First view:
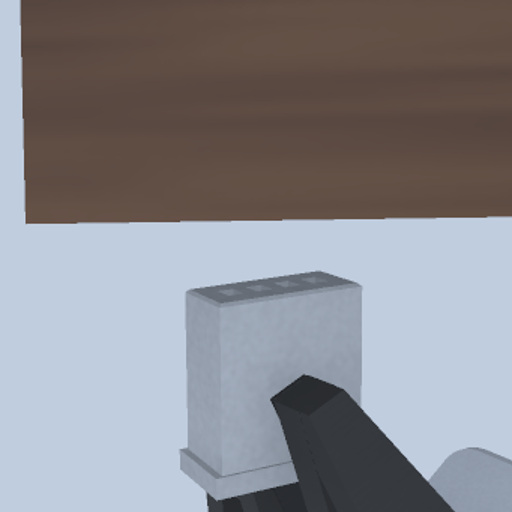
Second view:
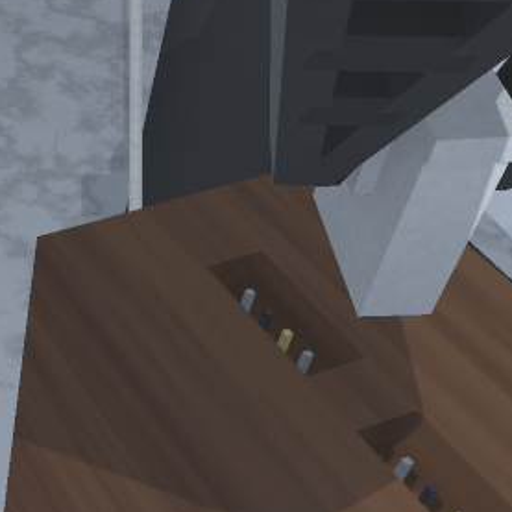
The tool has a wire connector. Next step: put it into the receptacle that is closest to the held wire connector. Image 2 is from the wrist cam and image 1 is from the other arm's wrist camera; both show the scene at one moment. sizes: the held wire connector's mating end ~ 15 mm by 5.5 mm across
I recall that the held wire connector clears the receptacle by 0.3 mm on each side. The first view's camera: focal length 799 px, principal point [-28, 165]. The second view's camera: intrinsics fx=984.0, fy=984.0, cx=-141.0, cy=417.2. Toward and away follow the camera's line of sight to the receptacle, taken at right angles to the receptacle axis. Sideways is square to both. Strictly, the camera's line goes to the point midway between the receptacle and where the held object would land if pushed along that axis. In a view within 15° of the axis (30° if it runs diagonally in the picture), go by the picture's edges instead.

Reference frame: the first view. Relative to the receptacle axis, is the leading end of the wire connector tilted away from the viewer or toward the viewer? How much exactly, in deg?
3° toward

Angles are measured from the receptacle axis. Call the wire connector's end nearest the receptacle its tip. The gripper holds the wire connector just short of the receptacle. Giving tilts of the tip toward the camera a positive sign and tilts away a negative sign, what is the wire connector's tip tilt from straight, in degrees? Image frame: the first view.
+3°

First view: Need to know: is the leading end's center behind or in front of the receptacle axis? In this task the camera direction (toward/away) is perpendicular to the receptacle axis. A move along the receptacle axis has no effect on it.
In front

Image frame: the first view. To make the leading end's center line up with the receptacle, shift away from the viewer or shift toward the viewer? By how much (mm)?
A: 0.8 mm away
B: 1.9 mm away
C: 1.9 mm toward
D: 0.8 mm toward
B

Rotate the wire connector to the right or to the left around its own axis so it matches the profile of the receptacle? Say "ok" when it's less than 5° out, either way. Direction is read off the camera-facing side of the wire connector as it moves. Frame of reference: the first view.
Left

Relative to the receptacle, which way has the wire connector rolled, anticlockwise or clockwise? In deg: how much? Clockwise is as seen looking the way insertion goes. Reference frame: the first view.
22° clockwise
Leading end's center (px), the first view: [273, 286]
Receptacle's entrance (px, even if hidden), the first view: [224, 189]
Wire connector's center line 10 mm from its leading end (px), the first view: [273, 390]
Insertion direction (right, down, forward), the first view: [-0.03, -1.00, -0.06]
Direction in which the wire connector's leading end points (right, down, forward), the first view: [-0.05, -0.99, -0.12]
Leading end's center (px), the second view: [367, 254]
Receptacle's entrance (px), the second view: [282, 310]
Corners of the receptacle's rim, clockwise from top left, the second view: [206, 266], [261, 250], [366, 357], [306, 376]
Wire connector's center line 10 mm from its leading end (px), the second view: [407, 156]
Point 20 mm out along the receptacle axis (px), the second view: [356, 120]
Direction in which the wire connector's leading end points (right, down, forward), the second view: [0.09, 0.62, 0.78]
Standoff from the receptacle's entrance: 8.7 mm
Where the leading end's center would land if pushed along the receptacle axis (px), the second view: [333, 327]
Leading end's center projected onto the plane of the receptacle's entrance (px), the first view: [272, 192]
